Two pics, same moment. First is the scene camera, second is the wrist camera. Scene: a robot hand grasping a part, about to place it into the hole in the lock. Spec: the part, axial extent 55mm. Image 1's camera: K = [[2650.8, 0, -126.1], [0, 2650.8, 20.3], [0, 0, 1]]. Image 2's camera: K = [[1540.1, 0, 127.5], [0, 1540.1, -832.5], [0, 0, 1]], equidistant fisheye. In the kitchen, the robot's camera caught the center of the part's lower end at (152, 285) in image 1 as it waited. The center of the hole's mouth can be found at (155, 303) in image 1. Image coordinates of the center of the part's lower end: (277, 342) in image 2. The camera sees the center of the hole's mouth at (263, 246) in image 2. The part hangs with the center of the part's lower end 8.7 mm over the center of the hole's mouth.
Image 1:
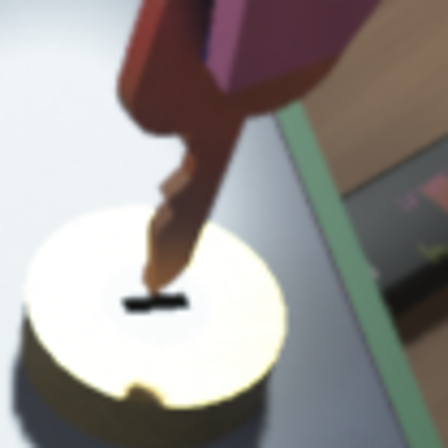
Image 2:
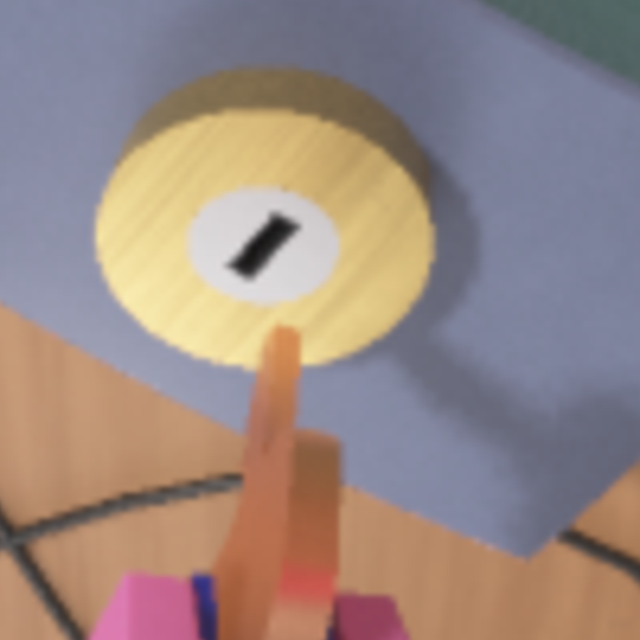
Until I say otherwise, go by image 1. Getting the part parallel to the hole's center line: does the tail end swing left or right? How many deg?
4.9° left
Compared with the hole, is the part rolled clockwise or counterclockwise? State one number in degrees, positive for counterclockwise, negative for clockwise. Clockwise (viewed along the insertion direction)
16.6
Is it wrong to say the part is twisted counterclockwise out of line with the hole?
No
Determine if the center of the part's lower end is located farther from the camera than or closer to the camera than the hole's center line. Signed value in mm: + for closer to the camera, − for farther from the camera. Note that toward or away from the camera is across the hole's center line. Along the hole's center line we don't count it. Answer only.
5
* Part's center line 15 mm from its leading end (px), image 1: (185, 194)
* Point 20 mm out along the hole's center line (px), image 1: (182, 187)
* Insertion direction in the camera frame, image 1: [-0.08, 0.73, 0.68]
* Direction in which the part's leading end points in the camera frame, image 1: [-0.18, 0.74, 0.64]
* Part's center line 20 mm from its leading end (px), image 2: (264, 470)
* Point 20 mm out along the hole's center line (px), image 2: (237, 376)
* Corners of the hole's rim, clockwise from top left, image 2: (275, 210), (302, 225), (251, 281), (224, 267)
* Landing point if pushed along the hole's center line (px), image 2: (286, 288)
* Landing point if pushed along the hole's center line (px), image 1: (141, 334)
